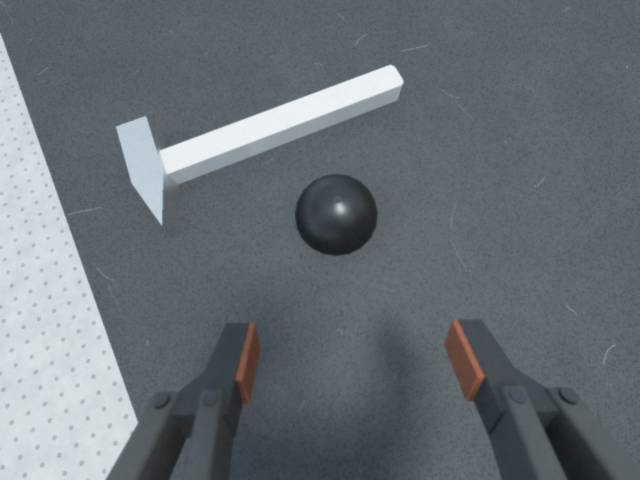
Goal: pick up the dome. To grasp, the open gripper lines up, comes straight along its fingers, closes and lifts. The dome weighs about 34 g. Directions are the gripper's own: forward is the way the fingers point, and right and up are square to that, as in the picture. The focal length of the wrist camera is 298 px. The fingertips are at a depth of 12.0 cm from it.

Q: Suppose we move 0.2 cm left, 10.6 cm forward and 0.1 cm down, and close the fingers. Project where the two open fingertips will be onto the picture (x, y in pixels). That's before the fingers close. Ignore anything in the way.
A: [281, 210] and [390, 208]

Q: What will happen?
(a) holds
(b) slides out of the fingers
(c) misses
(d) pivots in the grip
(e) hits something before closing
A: a

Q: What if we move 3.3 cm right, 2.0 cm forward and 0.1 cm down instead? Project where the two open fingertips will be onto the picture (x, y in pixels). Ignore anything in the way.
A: [336, 300] and [503, 297]

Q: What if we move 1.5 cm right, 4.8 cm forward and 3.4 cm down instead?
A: [304, 304] and [431, 302]

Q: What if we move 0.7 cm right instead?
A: [274, 335] and [463, 332]

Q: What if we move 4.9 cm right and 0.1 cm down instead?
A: [379, 334] and [570, 332]

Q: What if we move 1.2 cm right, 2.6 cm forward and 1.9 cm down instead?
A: [296, 315] and [445, 313]

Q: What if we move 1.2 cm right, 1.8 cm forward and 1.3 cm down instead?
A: [292, 321] and [453, 318]
